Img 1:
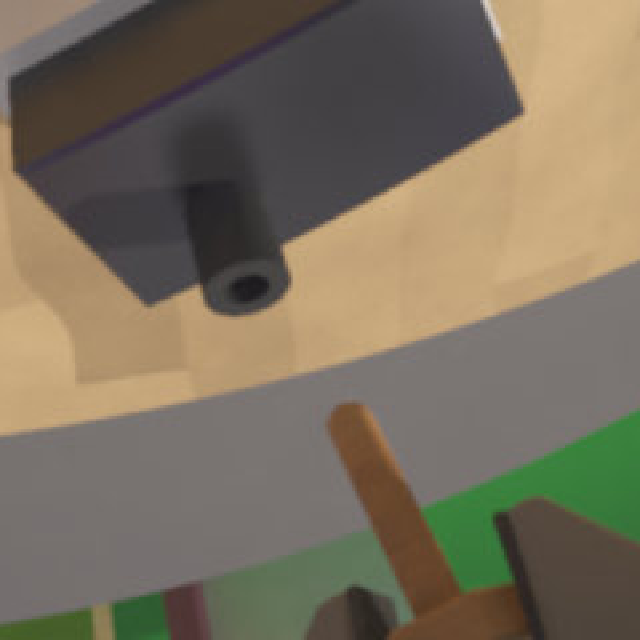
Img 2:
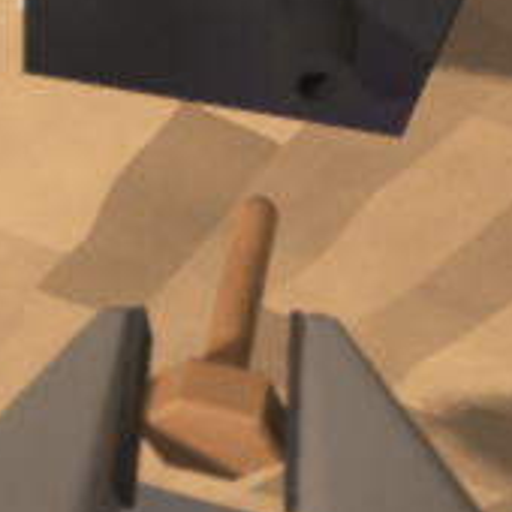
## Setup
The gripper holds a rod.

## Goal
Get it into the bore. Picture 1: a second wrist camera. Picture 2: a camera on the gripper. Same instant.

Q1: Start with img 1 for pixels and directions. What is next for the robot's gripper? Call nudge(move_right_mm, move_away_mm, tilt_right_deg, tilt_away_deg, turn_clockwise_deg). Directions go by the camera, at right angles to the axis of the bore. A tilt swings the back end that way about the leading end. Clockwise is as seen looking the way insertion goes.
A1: nudge(-5.3, 1.4, -7, 1, 0)
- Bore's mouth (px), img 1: (247, 289)
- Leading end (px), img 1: (341, 407)
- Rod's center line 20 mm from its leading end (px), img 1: (431, 590)
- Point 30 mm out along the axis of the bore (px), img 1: (318, 549)
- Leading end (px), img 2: (260, 201)
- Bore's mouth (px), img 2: (317, 87)
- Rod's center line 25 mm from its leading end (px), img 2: (214, 415)
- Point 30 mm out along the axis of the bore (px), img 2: (311, 312)
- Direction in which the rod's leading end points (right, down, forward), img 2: [0.17, -0.76, 0.63]
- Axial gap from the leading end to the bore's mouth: 17.5 mm
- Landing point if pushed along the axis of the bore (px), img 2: (268, 79)
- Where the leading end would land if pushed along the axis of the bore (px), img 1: (295, 266)
